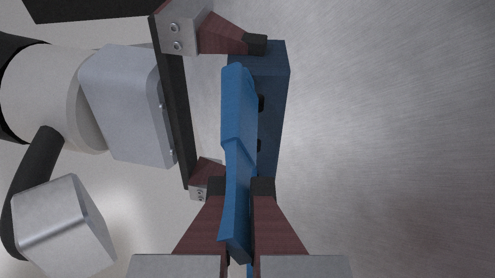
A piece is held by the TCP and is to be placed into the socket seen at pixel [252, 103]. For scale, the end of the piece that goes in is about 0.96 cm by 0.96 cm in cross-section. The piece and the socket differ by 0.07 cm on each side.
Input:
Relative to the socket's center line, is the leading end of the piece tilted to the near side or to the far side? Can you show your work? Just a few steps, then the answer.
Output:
If it were straight, the piece would be seen about 33° from end-on
It's seen about 31° from end-on
Its rear end leans 33 - 31 = 2° to the near side, so its leading end points to the far side
Answer: far side

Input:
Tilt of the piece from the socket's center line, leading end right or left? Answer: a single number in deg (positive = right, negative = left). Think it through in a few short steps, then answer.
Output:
Leading end at (240, 78)
50 mm back along its center line: (238, 165)
If it were straight, that would be at (238, 171)
The difference has a component of 0.1 px right
At about 3.32 px/mm, that's 0.1 / 3.32 = 0.0 mm
Its rear end leans asin(0.0 / 50) = 0° that way
Answer: 0

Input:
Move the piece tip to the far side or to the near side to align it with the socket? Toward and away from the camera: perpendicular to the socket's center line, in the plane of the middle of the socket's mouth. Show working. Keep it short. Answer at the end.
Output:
Leading end at (240, 78), socket at (252, 103)
Gap along the axis ≈ 0.4 mm
Pushed straight in, it lands at (240, 78)
Its miss has a component of 25.5 px to the near side
Scale that way ≈ 1.87 px/mm
Offset = 25.5 / 1.87 = 13.6 mm
Answer: far side

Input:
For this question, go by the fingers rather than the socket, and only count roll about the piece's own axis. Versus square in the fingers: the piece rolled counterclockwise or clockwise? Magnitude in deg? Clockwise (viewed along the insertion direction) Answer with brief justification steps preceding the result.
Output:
Across its leading end, its midline runs from (230, 82) to (250, 74)
Square in the fingers, that would run from (229, 78) to (251, 78)
So it's rolled about 25° counterclockwise
Answer: counterclockwise, 25 degrees

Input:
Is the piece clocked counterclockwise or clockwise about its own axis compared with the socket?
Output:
counterclockwise

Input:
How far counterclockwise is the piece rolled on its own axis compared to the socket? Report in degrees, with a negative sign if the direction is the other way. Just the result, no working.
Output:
25

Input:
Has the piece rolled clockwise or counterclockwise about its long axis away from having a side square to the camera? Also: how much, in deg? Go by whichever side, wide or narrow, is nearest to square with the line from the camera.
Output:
counterclockwise, 25 degrees

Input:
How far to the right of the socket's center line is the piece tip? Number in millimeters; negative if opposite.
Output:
-5.0

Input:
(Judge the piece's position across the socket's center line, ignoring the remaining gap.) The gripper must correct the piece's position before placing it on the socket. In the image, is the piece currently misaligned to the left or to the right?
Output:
To the left

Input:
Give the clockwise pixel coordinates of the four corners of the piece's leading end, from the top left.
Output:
(226, 73), (246, 65), (254, 83), (235, 90)

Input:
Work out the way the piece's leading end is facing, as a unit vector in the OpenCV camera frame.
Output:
[0.00, -0.67, 0.74]

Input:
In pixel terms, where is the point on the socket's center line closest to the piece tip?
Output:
(252, 104)
